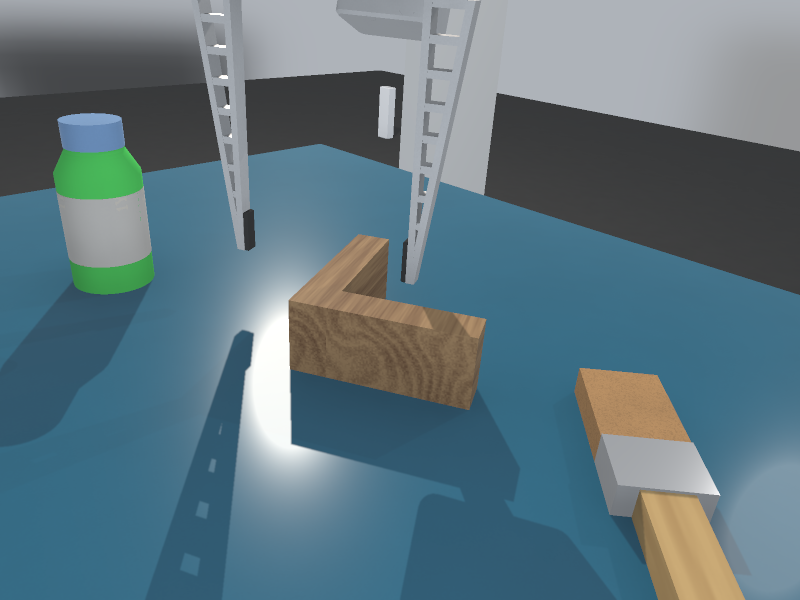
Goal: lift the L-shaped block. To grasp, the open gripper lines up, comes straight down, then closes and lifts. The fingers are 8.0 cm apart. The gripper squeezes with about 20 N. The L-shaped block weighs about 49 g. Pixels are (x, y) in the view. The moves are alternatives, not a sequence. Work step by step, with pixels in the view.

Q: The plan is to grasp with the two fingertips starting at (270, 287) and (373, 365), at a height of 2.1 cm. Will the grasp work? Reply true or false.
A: Way in: clear.
The fingers overlap it by 1.2 cm from their tips.
They meet a corner or a slope.
That's too steep for friction to hold.
Answer: false

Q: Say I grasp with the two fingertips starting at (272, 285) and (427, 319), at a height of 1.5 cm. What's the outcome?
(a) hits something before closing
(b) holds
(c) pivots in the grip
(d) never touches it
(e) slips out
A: Way in: clear.
The fingers overlap it by 1.9 cm from their tips.
Width at the pads: 1.6 cm
Once gripped, the pads press on it head-on.
Weight: about 49 g
Center of mass: (367, 318), 2.2 cm horizontally from the middle of where it's gripped
The pads can hold that.
Answer: b
